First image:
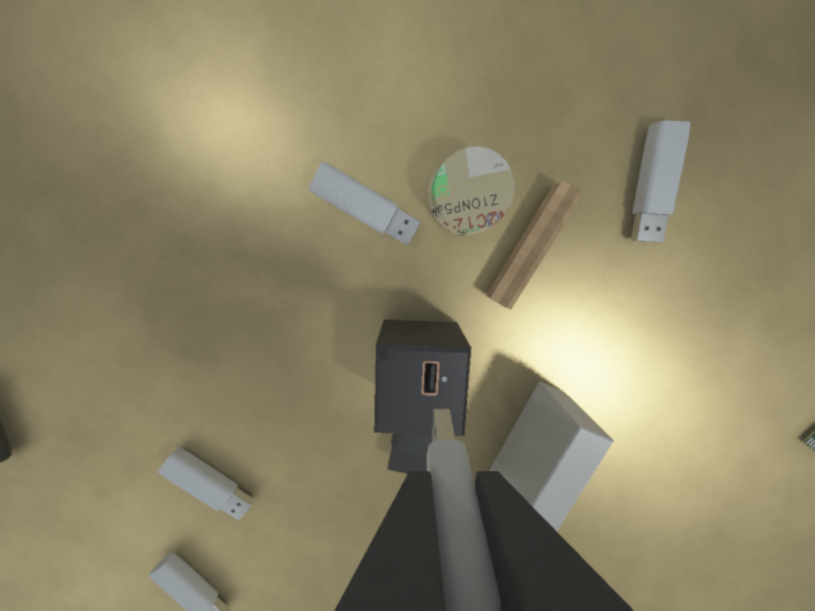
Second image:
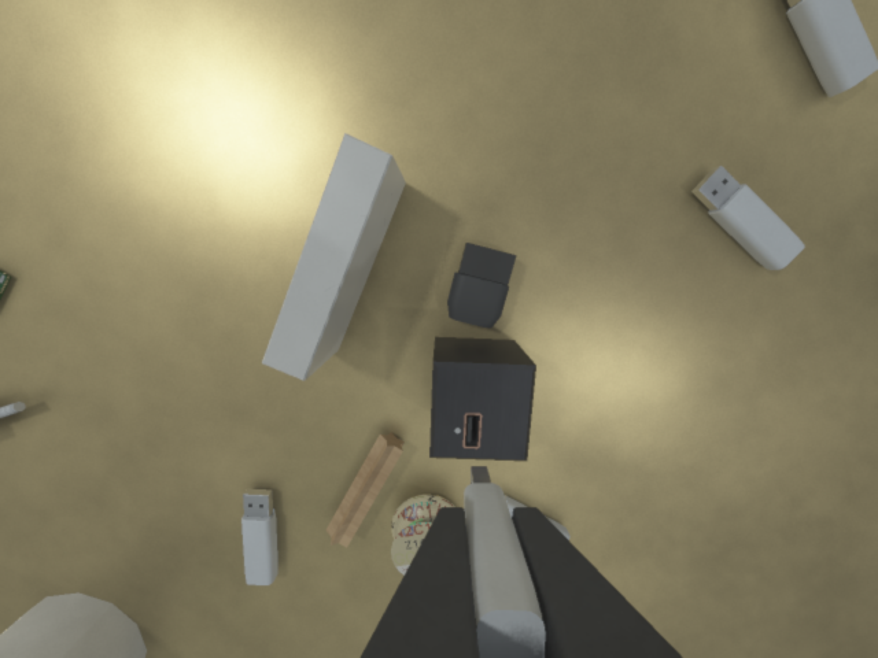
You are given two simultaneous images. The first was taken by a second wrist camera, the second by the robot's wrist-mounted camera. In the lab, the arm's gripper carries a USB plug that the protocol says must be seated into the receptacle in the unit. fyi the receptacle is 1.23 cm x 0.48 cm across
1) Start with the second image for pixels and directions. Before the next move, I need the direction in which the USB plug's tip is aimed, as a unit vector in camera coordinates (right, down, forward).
[0.02, -0.01, 1.00]

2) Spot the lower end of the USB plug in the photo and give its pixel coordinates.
[478, 488]

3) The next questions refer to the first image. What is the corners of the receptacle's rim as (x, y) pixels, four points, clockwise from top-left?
[424, 362], [437, 363], [435, 393], [423, 393]

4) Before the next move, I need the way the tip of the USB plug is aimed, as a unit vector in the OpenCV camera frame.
[-0.02, -0.38, 0.93]

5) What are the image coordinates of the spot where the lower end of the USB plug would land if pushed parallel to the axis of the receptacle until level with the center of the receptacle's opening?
[432, 378]

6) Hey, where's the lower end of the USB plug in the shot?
[440, 425]

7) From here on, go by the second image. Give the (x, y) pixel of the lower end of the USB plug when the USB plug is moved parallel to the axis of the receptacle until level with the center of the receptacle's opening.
[469, 430]

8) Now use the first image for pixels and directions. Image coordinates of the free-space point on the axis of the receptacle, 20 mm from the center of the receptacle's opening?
[434, 404]

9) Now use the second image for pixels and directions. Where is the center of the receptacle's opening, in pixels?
[472, 430]

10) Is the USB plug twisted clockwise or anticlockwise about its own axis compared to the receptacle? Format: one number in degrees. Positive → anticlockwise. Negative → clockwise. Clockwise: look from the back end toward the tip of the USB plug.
2

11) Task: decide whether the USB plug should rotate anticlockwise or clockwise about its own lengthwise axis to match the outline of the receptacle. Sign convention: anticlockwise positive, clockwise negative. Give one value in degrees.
-2

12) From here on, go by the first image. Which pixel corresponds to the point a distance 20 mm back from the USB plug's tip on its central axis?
[449, 488]

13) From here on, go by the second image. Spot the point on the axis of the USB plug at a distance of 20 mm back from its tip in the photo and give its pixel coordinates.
[486, 532]

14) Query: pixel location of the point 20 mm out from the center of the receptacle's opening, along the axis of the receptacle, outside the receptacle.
[478, 463]

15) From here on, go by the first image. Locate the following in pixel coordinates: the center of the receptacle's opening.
[430, 378]

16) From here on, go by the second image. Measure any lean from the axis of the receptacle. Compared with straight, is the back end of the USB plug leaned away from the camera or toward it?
Toward the camera

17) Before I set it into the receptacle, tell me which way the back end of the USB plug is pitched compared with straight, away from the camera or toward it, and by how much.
Toward the camera by 11°

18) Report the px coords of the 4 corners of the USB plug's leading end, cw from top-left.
[470, 465], [487, 465], [487, 510], [470, 510]

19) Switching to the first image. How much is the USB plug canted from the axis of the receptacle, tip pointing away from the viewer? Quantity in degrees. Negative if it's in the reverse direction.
-11

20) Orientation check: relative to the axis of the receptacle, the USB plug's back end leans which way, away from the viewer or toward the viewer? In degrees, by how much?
11° away
